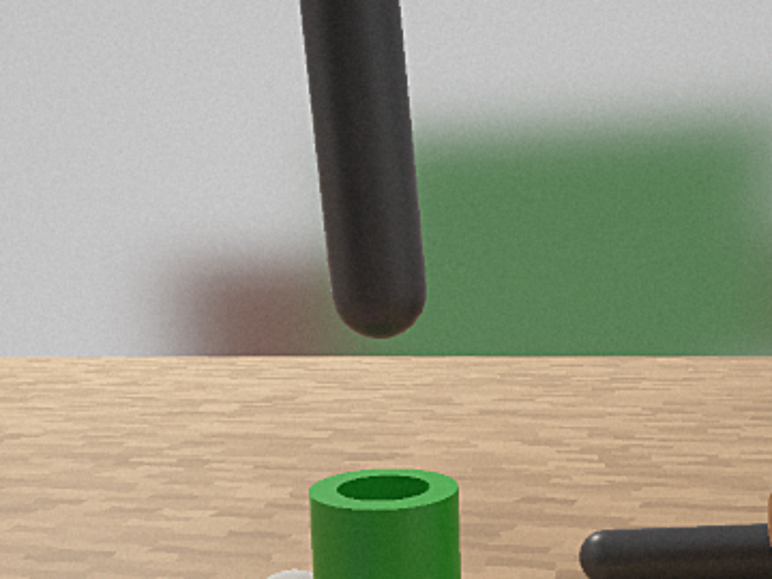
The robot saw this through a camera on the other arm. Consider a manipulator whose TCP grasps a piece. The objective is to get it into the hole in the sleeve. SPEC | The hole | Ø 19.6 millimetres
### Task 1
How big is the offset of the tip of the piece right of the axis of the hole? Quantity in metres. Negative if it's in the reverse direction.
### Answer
0.001
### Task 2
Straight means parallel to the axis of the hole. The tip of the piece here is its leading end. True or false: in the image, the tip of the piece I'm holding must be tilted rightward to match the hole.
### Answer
False
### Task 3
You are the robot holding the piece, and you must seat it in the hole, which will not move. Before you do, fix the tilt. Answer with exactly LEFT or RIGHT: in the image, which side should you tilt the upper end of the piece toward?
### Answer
RIGHT
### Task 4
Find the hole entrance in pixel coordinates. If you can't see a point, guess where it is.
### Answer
(383, 487)
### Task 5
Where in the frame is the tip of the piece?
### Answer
(383, 337)
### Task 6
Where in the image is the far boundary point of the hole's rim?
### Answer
(383, 475)
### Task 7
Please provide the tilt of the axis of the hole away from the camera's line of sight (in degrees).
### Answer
74.2
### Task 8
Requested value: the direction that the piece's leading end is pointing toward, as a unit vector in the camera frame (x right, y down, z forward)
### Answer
[0.10, 0.98, 0.16]
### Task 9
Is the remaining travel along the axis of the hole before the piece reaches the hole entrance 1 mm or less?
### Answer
No
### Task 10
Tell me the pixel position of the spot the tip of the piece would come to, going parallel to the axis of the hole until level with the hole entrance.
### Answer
(389, 489)
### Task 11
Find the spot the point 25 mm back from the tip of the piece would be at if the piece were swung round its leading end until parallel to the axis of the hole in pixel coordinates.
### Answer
(378, 212)
